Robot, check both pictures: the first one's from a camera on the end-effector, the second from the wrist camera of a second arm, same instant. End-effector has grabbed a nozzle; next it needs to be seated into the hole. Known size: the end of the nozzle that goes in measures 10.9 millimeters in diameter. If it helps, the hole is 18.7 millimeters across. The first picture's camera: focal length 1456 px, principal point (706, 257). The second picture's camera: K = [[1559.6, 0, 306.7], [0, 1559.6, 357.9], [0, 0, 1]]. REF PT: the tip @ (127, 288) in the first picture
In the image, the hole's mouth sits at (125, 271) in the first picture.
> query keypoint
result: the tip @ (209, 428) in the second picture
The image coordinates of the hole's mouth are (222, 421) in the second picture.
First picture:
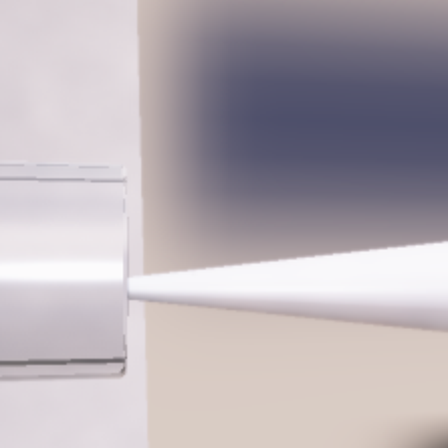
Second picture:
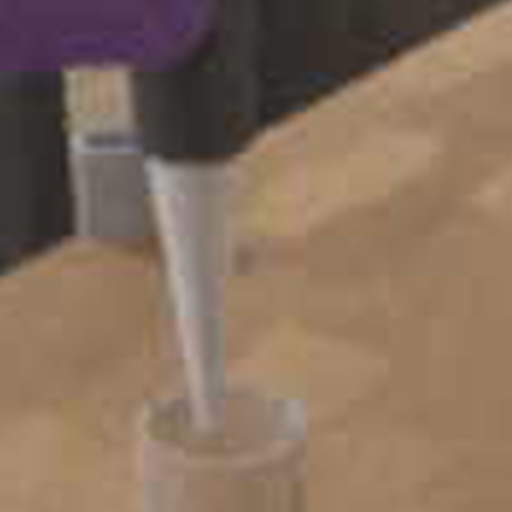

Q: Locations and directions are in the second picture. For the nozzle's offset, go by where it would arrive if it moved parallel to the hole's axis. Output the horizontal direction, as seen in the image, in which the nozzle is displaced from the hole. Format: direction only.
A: left
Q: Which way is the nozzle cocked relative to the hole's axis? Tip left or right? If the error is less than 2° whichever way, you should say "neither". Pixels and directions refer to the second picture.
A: neither
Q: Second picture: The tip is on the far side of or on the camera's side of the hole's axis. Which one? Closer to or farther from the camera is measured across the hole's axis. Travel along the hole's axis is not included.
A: Camera's side
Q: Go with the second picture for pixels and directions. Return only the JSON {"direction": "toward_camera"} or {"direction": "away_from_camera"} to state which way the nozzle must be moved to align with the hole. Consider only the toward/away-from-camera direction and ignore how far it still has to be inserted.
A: {"direction": "away_from_camera"}
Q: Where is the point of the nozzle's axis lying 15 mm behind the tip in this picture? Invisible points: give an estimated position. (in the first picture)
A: (280, 288)
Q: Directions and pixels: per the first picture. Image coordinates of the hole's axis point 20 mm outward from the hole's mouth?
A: (324, 270)
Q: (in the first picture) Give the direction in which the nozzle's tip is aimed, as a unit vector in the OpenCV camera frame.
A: [-0.92, 0.00, -0.39]
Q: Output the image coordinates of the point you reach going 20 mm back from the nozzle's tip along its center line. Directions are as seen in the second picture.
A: (201, 282)
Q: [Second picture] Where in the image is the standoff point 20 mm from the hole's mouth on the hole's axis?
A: (215, 276)
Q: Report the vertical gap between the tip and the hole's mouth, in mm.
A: 0
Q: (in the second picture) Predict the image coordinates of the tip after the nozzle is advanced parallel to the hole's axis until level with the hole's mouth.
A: (209, 429)
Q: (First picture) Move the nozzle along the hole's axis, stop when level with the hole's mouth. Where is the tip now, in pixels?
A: (125, 288)
